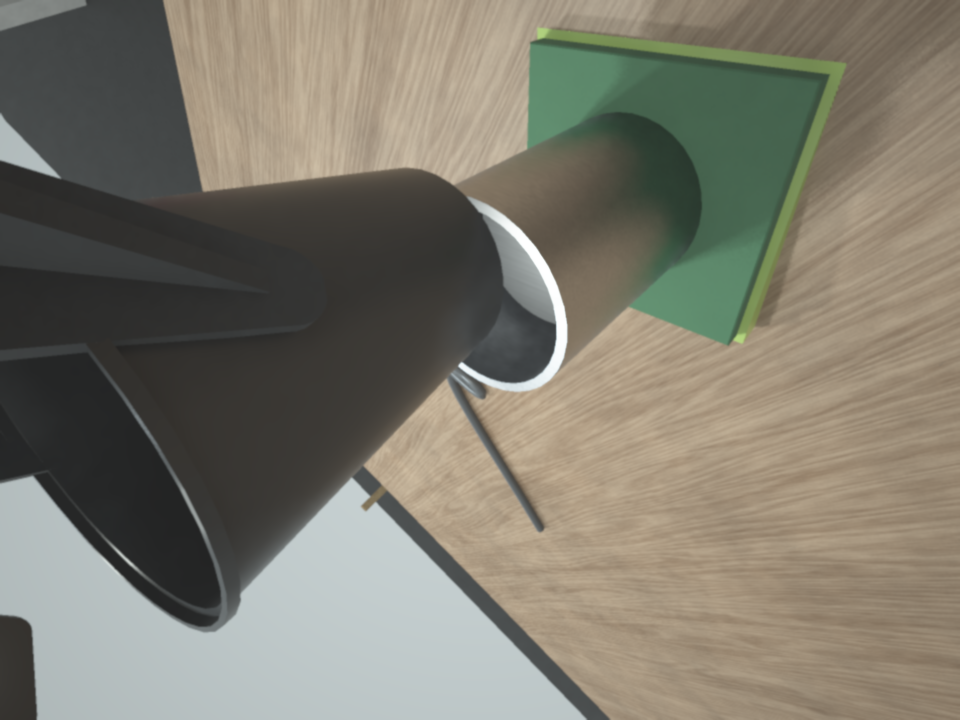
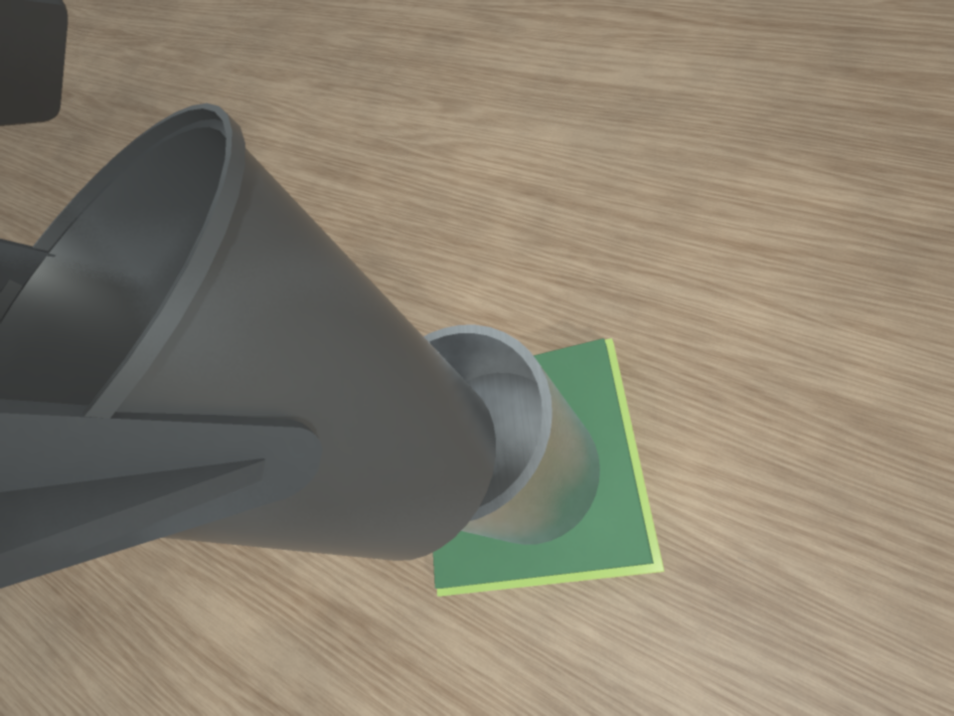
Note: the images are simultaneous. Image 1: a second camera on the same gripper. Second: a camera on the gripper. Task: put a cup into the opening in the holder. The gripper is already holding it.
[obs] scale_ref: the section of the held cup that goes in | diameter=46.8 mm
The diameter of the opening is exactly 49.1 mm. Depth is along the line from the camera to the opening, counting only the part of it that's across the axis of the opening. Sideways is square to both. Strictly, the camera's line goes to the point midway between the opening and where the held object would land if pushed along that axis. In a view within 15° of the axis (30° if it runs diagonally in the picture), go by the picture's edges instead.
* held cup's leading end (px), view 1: (420, 267)
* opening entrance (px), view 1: (475, 300)
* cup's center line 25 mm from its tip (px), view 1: (348, 304)
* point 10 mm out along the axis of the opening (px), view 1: (448, 319)
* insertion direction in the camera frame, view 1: [0.65, -0.52, 0.56]
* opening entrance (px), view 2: (451, 418)
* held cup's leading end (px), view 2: (413, 462)
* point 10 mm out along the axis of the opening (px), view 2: (435, 407)
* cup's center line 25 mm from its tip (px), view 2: (344, 426)
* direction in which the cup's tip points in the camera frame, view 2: [0.51, 0.43, 0.74]
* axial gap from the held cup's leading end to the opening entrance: 6.5 mm
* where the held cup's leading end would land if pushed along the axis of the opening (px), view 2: (425, 467)
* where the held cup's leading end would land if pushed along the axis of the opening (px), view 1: (439, 257)
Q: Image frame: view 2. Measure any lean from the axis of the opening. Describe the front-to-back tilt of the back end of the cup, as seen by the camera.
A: Leaning away from the camera
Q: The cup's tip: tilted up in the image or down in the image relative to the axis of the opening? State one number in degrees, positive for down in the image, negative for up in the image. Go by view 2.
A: 1
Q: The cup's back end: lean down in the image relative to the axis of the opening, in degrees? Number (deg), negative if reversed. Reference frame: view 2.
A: -1
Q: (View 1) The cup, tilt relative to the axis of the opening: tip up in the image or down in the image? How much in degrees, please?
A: 1° down
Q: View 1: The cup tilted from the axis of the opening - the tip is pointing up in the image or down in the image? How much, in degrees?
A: 1° down
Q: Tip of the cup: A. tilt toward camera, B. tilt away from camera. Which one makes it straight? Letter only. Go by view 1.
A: A
